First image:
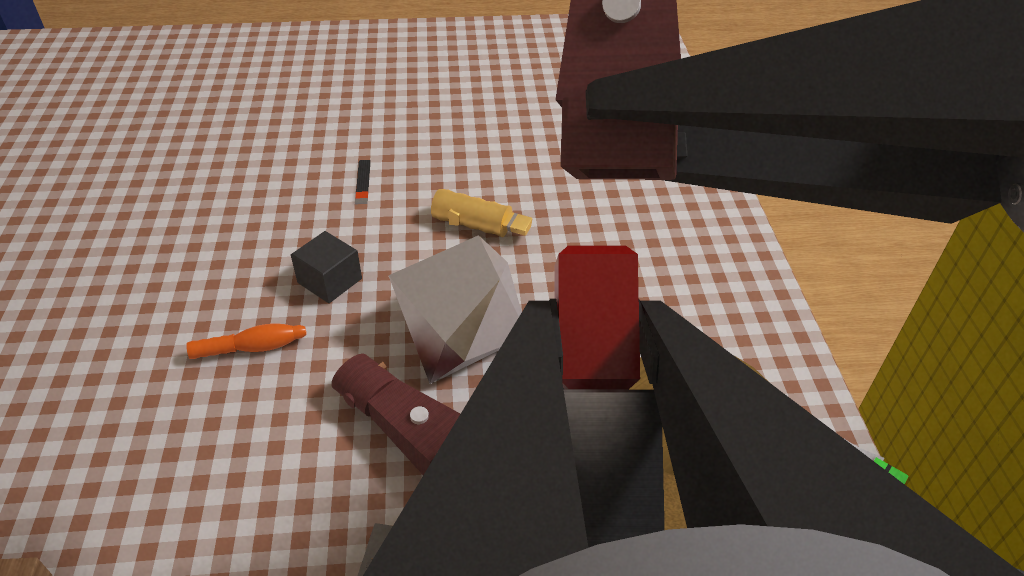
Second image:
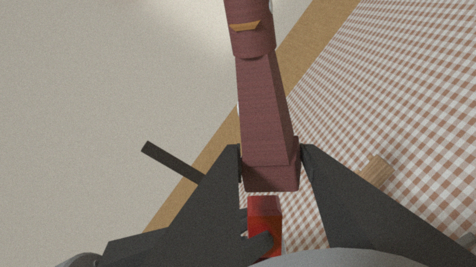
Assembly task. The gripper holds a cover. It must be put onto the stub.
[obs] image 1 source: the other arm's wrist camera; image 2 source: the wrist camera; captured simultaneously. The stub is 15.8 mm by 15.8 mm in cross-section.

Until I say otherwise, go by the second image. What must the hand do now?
Swing the cover's back end 8° right and 3° farther from the camera, pivoting on its leading end. Turn it 13° counterclockwise, as seen from its back end. Shift the cover 4.5 mm left and 5.9 mm farther from the camera. Then guide it straight on.

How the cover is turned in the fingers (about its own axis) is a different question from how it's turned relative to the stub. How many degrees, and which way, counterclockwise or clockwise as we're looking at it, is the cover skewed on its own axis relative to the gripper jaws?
13 degrees clockwise

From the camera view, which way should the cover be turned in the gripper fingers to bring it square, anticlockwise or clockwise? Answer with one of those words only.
anticlockwise
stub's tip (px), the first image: (594, 250)
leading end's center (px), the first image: (620, 173)
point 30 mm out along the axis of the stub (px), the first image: (592, 112)
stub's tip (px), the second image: (264, 202)
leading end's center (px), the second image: (274, 177)
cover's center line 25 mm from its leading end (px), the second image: (266, 126)
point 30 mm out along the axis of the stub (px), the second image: (264, 145)
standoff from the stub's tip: 17.6 mm
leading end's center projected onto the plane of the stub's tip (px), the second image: (273, 209)
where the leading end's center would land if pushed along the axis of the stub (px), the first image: (621, 253)

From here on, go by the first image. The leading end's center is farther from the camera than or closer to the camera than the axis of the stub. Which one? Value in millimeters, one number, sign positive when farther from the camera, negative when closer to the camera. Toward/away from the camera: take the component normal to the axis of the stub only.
4.6
